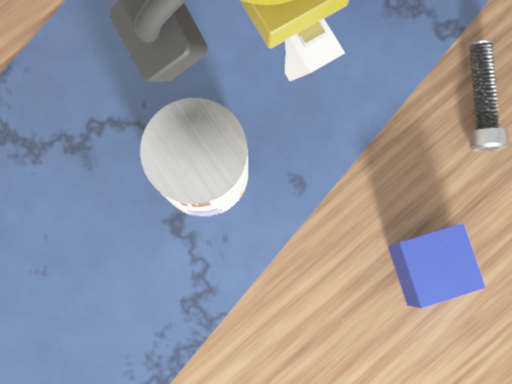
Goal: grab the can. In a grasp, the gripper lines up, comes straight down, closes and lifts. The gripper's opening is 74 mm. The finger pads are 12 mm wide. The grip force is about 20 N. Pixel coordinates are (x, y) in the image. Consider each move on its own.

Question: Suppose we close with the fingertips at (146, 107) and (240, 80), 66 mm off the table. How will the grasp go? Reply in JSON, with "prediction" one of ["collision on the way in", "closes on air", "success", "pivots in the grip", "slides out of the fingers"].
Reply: {"prediction": "closes on air"}

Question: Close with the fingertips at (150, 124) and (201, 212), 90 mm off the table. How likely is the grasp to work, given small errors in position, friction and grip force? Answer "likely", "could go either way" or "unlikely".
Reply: could go either way

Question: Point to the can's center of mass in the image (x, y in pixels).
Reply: (199, 162)
